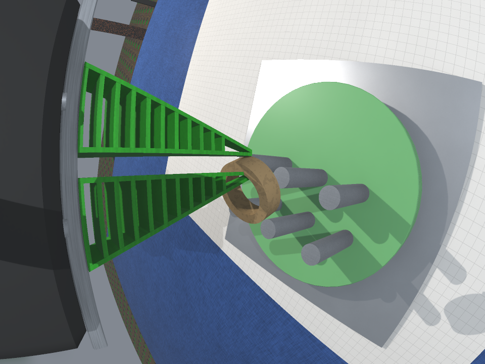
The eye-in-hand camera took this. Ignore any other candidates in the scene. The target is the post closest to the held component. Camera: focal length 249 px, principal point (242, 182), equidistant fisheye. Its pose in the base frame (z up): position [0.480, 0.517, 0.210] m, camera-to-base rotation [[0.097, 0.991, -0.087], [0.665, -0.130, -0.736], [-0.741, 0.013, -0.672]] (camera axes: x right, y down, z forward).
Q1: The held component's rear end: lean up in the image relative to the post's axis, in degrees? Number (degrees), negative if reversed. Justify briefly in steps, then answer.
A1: Leading end at (255, 186)
10 mm back along its center line: (242, 193)
If it were straight, that would be at (241, 186)
The difference has a component of 7.2 px down in the image
At about 1.96 px/mm, that's 7.2 / 1.96 = 3.7 mm
Its rear end leans asin(3.7 / 10) = 22° that way, so its leading end points up in the image
=> -22

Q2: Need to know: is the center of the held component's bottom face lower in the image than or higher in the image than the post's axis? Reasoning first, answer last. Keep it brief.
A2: Leading end at (255, 186), post at (280, 177)
Gap along the axis ≈ 36.8 mm
Pushed straight on, it lands at (295, 184)
Its miss has a component of 7.4 px down in the image
Scale that way ≈ 1.52 px/mm
Offset = 7.4 / 1.52 = 4.9 mm
=> lower

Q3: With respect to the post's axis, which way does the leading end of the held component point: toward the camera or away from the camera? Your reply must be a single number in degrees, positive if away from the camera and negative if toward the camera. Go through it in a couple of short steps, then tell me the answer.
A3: Leading end at (255, 186)
10 mm back along its center line: (242, 193)
If it were straight, that would be at (241, 186)
The difference has a component of 0.2 px away from the camera
At about 1.31 px/mm, that's 0.2 / 1.31 = 0.2 mm
Its rear end leans asin(0.2 / 10) = 1° that way, so its leading end points toward the camera
=> -1

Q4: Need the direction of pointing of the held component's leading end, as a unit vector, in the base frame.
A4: [-0.36, 0.06, -0.93]

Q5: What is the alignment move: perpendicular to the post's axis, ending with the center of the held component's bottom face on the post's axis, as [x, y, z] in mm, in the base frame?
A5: [-6.2, -11.2, 0.0]

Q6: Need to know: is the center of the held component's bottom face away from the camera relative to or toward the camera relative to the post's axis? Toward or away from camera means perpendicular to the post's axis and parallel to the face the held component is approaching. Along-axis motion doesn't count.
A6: toward

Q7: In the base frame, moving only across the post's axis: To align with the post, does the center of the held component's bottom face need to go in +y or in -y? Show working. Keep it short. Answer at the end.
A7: Move down in the image ≈ -4.9 mm, along [0.99, -0.12, 0.00]
Move away from the camera ≈ 11.8 mm, along [-0.12, -0.99, 0.00]
y: -4.9 × -0.12 + 11.8 × -0.99 = -11.1 mm
=> -y

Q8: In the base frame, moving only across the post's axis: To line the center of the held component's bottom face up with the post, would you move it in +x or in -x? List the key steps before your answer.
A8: Move down in the image ≈ -4.9 mm, along [0.99, -0.12, 0.00]
Move away from the camera ≈ 11.8 mm, along [-0.12, -0.99, 0.00]
x: -4.9 × 0.99 + 11.8 × -0.12 = -6.3 mm
=> -x

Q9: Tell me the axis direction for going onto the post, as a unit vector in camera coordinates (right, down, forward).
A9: [0.74, -0.01, 0.67]

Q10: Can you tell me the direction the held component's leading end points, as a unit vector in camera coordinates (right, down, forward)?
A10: [0.69, -0.38, 0.61]

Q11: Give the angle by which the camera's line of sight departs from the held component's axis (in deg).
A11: 50°

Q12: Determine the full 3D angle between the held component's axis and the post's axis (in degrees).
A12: 21°
